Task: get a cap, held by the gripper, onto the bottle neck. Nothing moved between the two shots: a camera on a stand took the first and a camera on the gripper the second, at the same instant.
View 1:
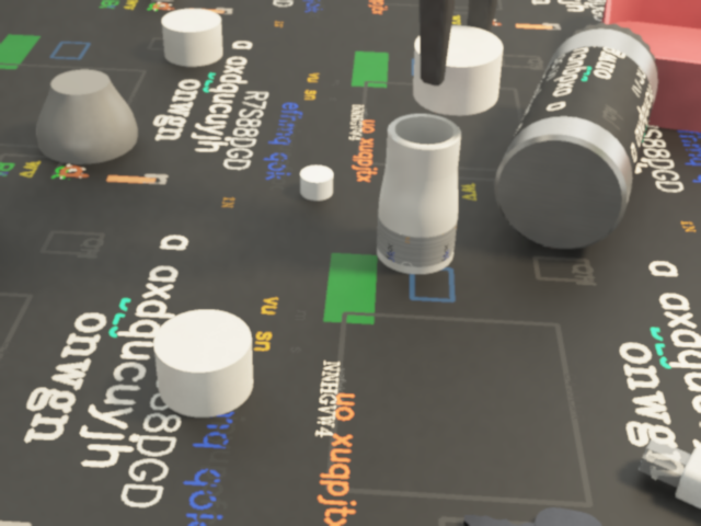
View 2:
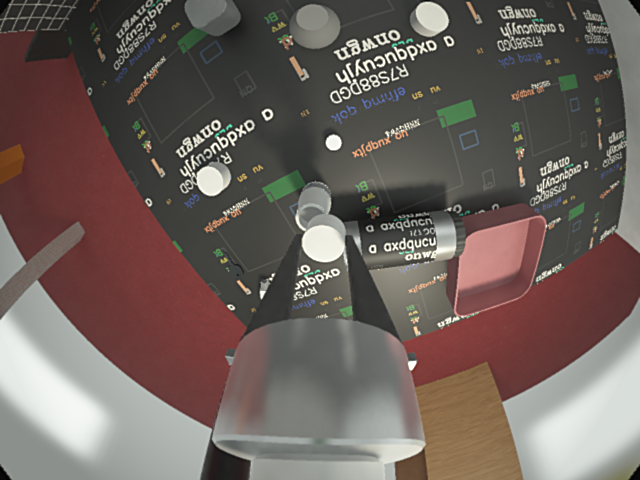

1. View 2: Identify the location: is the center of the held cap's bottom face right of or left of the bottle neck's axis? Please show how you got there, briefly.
Leading end at [325, 231], bottle neck at [311, 218]
Gap along the axis ≈ 13.3 mm
Pushed straight on, it lands at [326, 225]
Its miss has a component of 15.6 px right
Scale that way ≈ 1.01 px/mm
Offset = 15.6 / 1.01 = 15.4 mm
=> Right
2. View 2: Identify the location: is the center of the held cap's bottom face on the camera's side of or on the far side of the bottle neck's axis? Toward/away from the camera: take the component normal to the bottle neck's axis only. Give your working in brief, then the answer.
View 2: leading end at [325, 231], bottle neck at [311, 218]
View 1: leading end at [455, 94], bottle neck at [424, 130]
Let g be the gap along the axis, d the offset away from view 2's camera, and s the offset to the right in view 2
s ≈ 15.5 mm
In view 2 it looks 9.3 mm out along the axis: 0.44 g + 0.89 d - 0.07 s = 9.3
In view 1 it looks 16.7 mm out along the axis: 0.88 g - 0.24 d + 0.4 s = 16.7
Solving: g = 13.3 mm, d = 5.1 mm
=> Far side
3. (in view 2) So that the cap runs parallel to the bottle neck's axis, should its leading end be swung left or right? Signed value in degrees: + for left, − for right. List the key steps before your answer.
Leading end at [325, 231]
20 mm back along its center line: [323, 242]
If it were straight, that would be at [325, 242]
The difference has a component of 1.6 px left
At about 1.14 px/mm, that's 1.6 / 1.14 = 1.4 mm
Its back end leans asin(1.4 / 20) = 4° that way, so its leading end points right
=> 4
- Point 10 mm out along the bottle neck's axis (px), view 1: [426, 109]
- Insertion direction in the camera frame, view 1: [-0.03, 0.81, 0.58]
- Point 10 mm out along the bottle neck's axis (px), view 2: [310, 223]
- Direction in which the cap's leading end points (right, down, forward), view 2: [0.13, -0.51, 0.85]
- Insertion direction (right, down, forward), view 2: [0.06, -0.51, 0.86]
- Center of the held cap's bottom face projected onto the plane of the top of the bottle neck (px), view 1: [452, 120]
